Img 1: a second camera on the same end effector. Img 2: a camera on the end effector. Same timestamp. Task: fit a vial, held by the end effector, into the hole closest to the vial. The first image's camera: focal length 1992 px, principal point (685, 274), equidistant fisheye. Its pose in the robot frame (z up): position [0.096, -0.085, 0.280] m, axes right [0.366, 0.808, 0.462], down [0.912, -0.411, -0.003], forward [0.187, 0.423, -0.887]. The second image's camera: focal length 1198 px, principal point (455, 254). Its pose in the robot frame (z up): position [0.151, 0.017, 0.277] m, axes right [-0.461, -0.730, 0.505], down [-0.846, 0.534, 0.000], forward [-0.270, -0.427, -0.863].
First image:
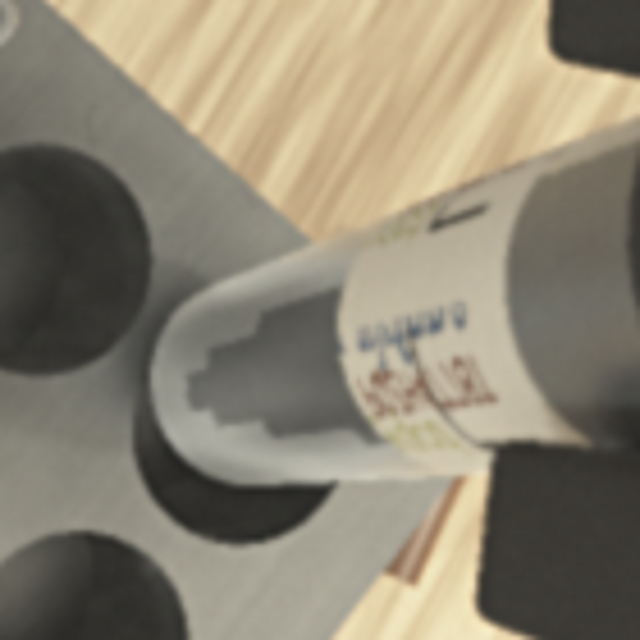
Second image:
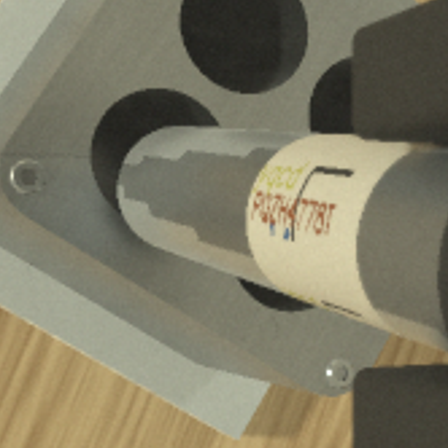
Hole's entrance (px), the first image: (242, 433)
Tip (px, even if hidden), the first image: (247, 382)
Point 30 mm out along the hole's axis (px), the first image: (326, 456)
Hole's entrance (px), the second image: (161, 157)
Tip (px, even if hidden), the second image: (178, 188)
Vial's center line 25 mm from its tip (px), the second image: (229, 198)
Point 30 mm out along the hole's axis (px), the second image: (221, 143)
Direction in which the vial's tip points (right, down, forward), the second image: [-0.50, -0.11, 0.86]
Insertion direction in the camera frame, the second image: [-0.51, 0.00, 0.86]
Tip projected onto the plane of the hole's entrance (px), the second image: (170, 189)
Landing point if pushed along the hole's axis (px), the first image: (235, 380)

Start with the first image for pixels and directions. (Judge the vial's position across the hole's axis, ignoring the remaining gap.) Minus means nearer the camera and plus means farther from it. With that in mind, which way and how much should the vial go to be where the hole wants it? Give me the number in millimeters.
+2 mm

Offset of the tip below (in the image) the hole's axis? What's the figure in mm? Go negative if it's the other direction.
-5
